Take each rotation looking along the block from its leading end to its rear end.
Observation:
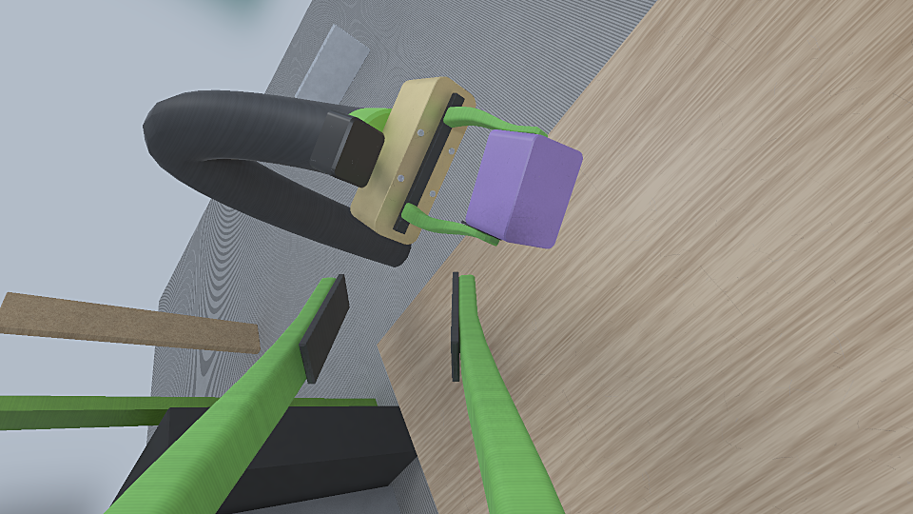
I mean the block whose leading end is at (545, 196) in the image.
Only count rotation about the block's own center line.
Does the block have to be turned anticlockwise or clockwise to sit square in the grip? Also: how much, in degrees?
clockwise, 11°

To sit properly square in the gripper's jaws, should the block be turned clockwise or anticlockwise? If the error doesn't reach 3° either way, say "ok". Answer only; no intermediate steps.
clockwise
